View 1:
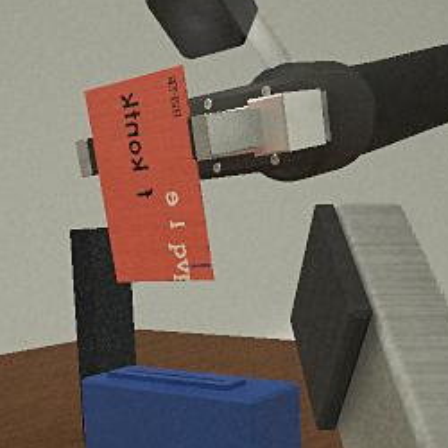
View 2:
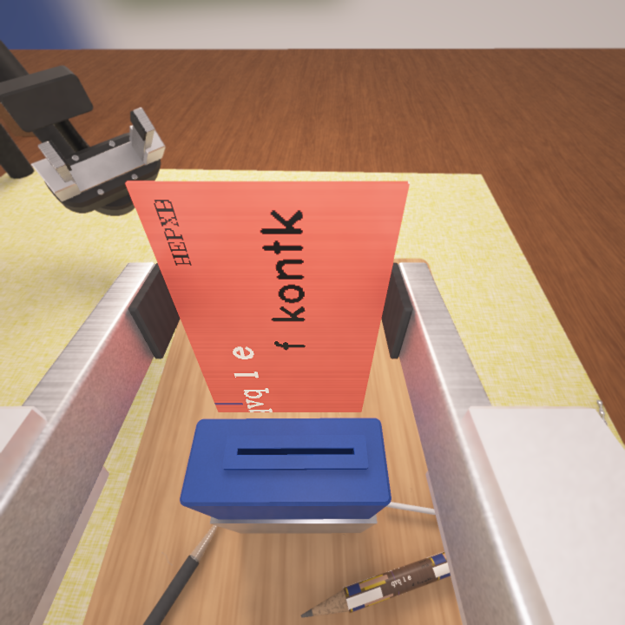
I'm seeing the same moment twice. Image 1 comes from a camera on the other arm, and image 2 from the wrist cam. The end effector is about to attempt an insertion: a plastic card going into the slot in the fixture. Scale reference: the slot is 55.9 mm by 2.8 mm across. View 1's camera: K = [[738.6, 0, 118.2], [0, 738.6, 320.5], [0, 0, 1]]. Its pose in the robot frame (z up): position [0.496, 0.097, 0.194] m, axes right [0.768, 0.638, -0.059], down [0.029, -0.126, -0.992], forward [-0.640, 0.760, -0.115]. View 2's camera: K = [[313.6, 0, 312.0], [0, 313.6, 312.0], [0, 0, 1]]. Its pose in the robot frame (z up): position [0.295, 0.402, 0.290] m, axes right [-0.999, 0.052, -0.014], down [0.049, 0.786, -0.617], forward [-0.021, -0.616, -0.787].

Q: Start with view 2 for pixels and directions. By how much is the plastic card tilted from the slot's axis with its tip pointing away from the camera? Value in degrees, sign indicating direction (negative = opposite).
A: -8
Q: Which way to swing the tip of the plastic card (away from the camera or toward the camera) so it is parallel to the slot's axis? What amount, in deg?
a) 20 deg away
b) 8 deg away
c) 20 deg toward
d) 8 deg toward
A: b
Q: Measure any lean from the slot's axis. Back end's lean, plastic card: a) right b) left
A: a
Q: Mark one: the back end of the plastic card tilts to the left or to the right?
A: right
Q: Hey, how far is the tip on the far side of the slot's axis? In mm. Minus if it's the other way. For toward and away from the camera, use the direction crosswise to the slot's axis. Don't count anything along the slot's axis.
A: 3.3
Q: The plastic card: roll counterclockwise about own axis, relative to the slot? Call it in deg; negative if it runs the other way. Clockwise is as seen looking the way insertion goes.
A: 0
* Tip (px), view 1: (163, 281)
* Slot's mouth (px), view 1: (173, 375)
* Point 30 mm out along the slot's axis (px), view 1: (169, 308)
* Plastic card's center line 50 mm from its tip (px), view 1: (144, 166)
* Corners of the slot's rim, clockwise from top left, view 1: (124, 370), (128, 369), (226, 380), (223, 381)
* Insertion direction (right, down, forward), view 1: [0.06, 0.99, 0.12]
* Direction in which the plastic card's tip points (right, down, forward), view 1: [0.17, 0.96, 0.21]
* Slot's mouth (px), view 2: (295, 451)
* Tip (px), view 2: (289, 411)
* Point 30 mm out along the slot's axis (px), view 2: (291, 431)
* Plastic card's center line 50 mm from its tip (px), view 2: (280, 317)
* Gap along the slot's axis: 42.5 mm
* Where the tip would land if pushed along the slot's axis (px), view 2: (296, 443)
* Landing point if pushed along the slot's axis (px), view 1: (168, 376)
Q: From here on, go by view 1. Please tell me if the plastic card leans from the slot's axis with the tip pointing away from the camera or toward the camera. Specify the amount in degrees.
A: Away, 6 deg
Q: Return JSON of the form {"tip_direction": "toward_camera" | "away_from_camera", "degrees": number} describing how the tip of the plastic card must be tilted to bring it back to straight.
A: {"tip_direction": "toward_camera", "degrees": 6}
